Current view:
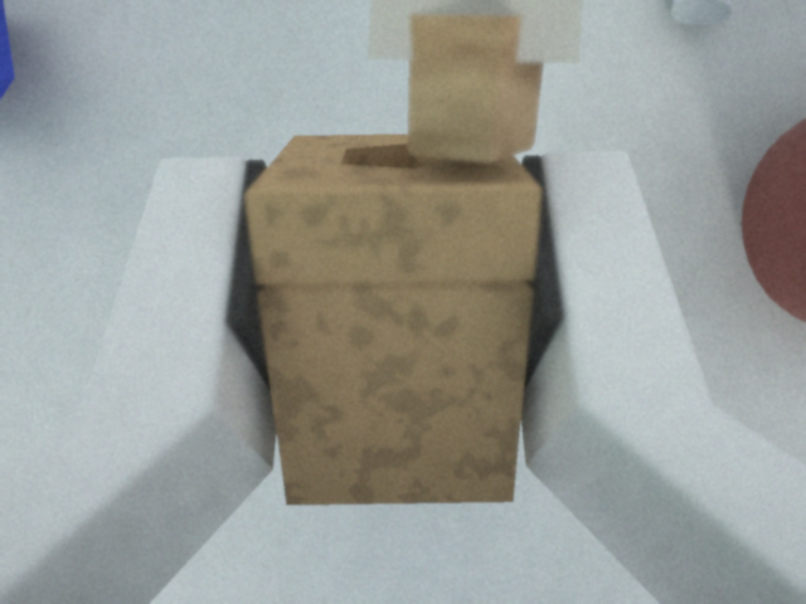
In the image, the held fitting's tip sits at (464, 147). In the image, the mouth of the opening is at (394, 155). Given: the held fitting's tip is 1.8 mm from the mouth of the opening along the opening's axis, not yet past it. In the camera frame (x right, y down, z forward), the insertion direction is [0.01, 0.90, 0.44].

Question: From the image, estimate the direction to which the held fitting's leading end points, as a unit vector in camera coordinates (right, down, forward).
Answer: [-0.01, 0.90, 0.44]

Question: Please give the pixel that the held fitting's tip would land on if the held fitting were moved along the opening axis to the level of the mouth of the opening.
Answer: (464, 169)

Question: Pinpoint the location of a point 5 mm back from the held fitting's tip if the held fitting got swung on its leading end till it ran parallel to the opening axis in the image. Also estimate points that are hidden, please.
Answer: (467, 83)

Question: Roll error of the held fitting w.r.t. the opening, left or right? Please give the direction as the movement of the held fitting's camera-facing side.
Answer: left

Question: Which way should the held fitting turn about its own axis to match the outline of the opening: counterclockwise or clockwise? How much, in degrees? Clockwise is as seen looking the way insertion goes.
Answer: 4° counterclockwise

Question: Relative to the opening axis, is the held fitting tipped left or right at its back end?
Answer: right

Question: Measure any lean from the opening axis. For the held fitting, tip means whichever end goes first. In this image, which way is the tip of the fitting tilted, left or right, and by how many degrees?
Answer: Left, 2 degrees

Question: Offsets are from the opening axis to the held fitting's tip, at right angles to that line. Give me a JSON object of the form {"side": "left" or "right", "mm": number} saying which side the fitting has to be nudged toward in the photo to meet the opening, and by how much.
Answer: {"side": "left", "mm": 6}

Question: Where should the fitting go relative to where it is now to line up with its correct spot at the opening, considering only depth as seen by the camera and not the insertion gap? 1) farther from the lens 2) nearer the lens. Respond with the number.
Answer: 1

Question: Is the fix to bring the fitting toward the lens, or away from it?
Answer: Away from the lens, 6 mm.

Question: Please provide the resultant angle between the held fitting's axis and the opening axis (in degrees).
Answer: 2
